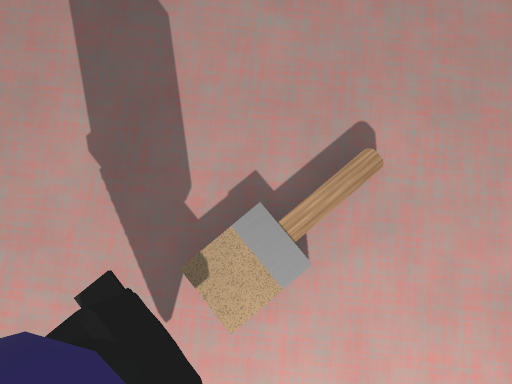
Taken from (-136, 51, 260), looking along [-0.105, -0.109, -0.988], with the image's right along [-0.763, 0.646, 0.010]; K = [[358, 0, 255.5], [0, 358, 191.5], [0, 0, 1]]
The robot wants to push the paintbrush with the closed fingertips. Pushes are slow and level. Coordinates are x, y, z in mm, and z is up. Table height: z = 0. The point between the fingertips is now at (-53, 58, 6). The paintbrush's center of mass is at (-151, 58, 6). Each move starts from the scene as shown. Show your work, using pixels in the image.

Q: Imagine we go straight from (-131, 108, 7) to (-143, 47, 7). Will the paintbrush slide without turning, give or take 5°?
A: Center of mass: (275, 240)
Path: (300, 316) to (256, 236)
Looking along the push, its line passes 10 mm left of the center of mass.
Pushing on the left turns it clockwise.
Answer: No

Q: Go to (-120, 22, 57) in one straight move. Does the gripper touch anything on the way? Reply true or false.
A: Path of the gripper's tip: (165, 334) to (197, 225)
Height above the table: 6 mm to 57 mm
Nothing is in the way.
Answer: false
